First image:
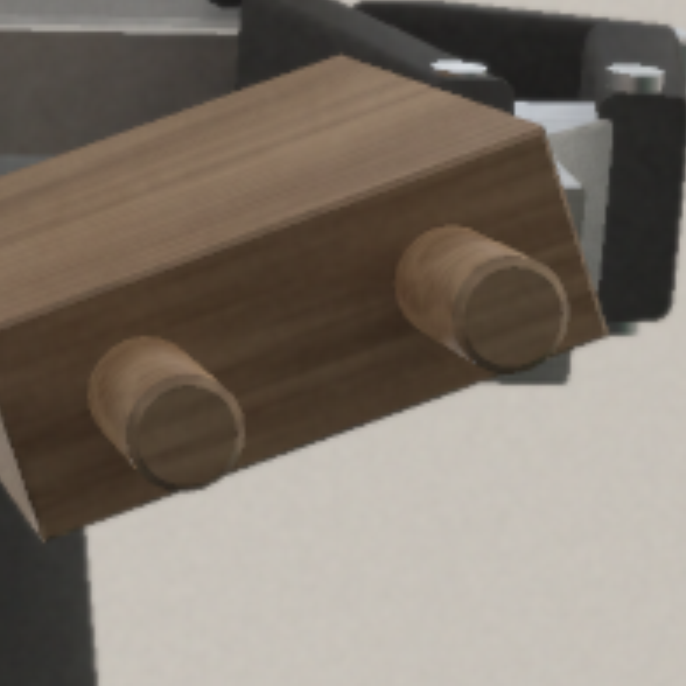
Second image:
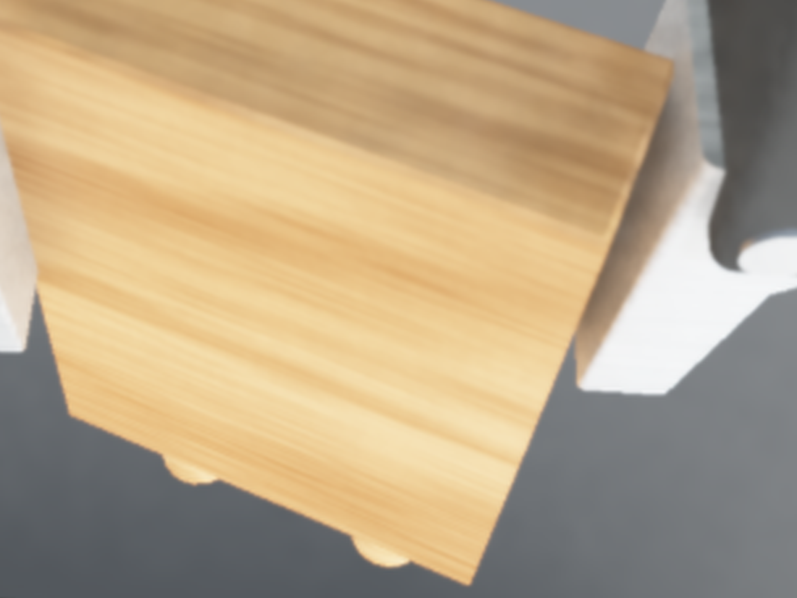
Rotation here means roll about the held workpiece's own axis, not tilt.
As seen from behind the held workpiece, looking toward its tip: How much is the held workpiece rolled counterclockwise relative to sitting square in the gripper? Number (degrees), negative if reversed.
-21
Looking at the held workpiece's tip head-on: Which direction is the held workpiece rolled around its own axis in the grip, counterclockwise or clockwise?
counterclockwise
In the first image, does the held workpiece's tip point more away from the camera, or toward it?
toward
